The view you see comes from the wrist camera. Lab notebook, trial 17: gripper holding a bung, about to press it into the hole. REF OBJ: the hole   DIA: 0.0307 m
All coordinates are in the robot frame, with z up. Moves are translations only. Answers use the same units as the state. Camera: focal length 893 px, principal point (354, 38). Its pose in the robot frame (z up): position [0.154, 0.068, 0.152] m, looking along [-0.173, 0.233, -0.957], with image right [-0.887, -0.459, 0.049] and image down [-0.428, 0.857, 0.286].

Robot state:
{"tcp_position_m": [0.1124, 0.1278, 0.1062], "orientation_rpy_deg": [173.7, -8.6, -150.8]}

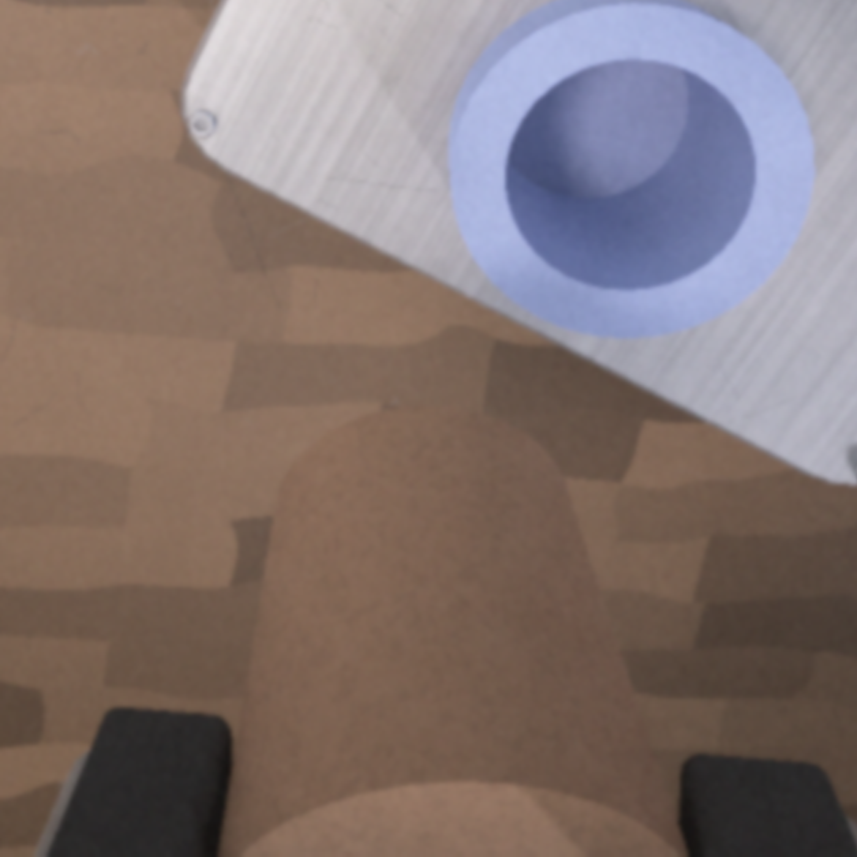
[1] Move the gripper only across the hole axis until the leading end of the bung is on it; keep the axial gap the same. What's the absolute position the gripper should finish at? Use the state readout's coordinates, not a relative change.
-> [0.1009, 0.0963, 0.1080]
